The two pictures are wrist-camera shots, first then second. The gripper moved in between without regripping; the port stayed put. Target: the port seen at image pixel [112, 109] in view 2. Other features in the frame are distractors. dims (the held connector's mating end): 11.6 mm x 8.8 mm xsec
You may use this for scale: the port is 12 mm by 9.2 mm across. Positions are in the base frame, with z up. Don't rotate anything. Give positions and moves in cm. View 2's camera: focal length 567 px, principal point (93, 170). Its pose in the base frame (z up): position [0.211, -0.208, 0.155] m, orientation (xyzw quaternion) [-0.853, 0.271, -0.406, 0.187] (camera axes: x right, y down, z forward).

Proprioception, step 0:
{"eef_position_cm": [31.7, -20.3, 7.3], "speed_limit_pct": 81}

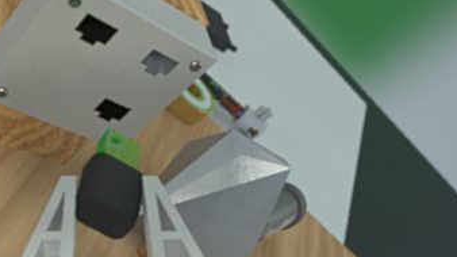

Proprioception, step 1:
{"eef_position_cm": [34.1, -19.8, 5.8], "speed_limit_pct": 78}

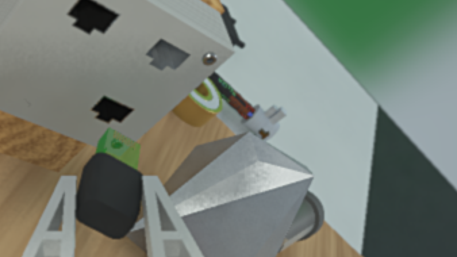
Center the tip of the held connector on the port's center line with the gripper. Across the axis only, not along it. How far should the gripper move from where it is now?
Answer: [-0.2, 0.2, 0.2]
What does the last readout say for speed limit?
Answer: 78%
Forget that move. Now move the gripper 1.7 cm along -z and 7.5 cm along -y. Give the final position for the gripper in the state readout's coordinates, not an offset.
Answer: [34.1, -27.3, 4.1]
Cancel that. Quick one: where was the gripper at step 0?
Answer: [31.7, -20.3, 7.3]
